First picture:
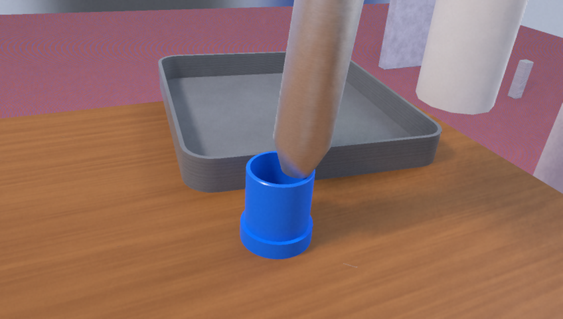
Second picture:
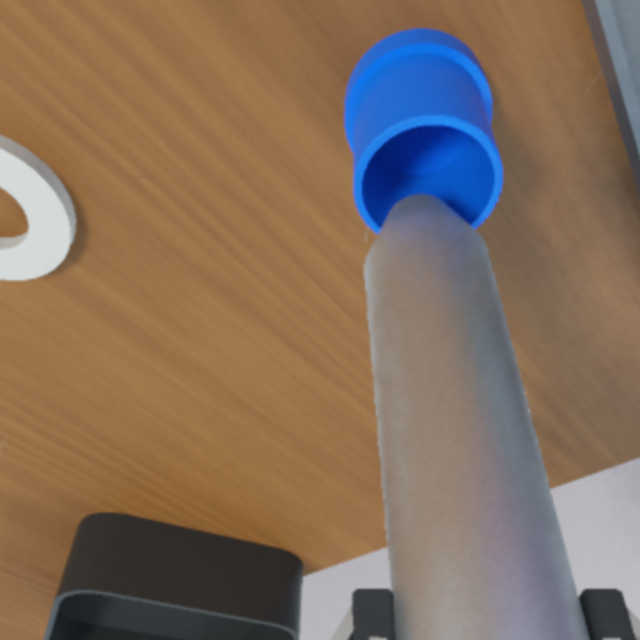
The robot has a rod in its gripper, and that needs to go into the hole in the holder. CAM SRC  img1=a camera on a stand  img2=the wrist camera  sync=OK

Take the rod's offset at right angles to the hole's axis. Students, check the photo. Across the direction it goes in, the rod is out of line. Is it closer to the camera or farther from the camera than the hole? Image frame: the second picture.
Farther

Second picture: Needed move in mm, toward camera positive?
6.9 mm

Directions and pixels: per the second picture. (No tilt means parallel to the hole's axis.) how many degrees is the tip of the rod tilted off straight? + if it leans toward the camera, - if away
+5°

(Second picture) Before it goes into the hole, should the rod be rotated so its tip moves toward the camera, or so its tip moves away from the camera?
It should be rotated so its tip moves away from the camera.

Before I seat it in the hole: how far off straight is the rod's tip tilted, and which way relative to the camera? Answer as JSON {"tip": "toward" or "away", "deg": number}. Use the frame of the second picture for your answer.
{"tip": "toward", "deg": 5}

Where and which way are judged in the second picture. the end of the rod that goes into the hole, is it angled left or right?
left

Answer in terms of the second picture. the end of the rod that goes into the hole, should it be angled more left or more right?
right

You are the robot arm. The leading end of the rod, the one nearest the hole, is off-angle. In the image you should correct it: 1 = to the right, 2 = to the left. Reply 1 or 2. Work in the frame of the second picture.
1

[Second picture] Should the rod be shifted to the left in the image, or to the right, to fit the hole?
It should be shifted to the right.

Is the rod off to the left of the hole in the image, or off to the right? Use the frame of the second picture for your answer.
It's off to the left.

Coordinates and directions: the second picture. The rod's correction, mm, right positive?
2.8 mm
